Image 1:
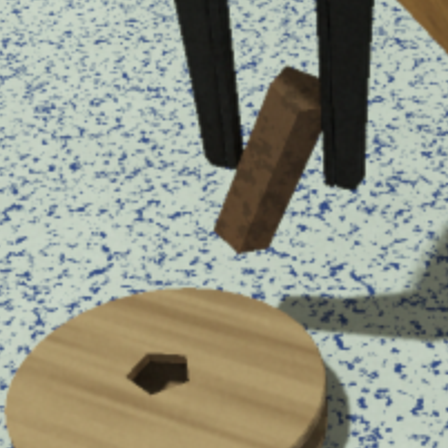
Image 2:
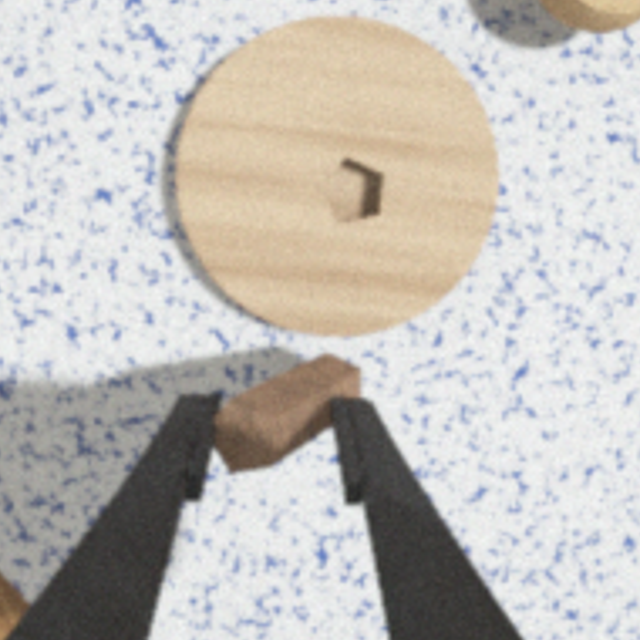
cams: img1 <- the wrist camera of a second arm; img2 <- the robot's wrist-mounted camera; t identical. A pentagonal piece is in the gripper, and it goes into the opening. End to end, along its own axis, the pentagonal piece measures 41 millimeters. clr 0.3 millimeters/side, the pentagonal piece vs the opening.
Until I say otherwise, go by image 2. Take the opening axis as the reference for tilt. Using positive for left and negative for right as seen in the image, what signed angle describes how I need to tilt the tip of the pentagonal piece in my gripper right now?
25°

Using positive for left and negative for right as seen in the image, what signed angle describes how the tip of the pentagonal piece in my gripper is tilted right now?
-25°

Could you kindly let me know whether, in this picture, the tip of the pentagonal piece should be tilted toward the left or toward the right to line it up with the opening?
The tip should be tilted toward the left.

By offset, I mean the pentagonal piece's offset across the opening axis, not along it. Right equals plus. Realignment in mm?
3.5 mm

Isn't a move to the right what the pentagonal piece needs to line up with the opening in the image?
Yes

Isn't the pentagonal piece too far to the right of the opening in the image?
No

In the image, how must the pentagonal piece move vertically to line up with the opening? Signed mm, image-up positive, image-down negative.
+36.9 mm

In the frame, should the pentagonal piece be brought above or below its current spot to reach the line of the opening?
Above

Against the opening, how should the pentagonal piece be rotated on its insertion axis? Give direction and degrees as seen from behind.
Clockwise 5°

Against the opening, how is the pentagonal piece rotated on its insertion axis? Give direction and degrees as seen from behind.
Anticlockwise 5°

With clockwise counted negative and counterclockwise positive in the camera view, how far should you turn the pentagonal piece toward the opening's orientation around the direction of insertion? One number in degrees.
-5°
